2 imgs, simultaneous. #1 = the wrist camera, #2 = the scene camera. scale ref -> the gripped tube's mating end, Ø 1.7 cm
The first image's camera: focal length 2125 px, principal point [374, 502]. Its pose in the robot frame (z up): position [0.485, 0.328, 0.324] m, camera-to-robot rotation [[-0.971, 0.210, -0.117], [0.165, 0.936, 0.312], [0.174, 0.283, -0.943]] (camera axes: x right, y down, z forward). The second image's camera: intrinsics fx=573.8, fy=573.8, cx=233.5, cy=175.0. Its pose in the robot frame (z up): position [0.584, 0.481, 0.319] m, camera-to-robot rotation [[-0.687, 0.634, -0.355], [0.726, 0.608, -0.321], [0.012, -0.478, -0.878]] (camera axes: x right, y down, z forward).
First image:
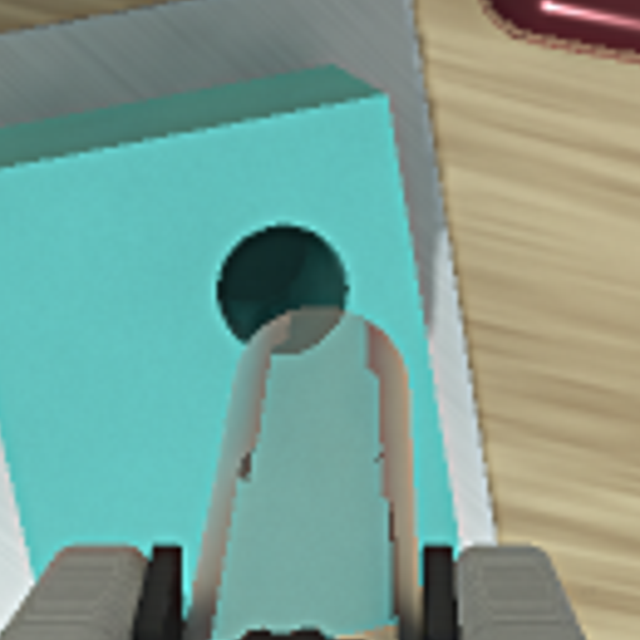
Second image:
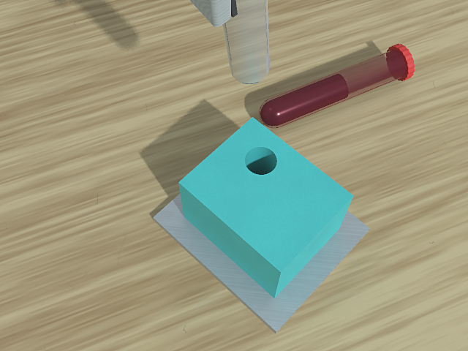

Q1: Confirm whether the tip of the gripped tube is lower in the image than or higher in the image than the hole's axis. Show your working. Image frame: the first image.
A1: Tip at [321, 388], hole at [282, 290]
Gap along the axis ≈ 78.0 mm
Pushed straight in, it lands at [231, 249]
Its miss has a component of 42.6 px toward the top of the picture
Scale that way ≈ 7.52 px/mm
Offset = 42.6 / 7.52 = 5.7 mm
Answer: higher
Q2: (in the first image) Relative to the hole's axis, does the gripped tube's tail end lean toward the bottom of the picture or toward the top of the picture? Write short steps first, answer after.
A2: Tip at [321, 388]
50 mm back along its center line: [306, 600]
If it were straight, that would be at [423, 546]
The difference has a component of 52.1 px toward the bottom of the picture
At about 12.78 px/mm, that's 52.1 / 12.78 = 4.1 mm
Its tail end leans asin(4.1 / 50) = 5° that way, so its tip points toward the top of the picture
Answer: down
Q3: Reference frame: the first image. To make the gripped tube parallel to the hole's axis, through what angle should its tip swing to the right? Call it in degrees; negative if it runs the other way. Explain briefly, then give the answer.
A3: Tip at [321, 388]
50 mm back along its center line: [306, 600]
If it were straight, that would be at [423, 546]
The difference has a component of 115.7 px to the left
At about 13.31 px/mm, that's 115.7 / 13.31 = 8.7 mm
Its tail end leans asin(8.7 / 50) = 10° that way, so its tip points to the right
Answer: -10
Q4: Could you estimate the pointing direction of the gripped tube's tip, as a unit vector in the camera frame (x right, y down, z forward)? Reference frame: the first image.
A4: [0.00, -0.36, 0.93]
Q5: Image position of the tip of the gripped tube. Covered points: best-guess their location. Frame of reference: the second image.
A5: [249, 67]
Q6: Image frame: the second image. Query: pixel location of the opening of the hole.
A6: [260, 160]
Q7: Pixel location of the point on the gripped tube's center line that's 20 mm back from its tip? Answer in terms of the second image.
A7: [247, 42]
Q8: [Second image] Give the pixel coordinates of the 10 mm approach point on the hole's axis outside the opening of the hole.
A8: [261, 151]
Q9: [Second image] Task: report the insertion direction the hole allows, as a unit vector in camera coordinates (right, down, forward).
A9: [-0.01, 0.48, 0.88]
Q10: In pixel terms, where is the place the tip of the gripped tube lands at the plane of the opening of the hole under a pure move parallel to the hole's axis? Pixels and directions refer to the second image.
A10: [244, 159]
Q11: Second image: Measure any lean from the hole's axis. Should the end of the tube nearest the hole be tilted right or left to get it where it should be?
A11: left
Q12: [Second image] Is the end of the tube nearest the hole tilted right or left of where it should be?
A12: right
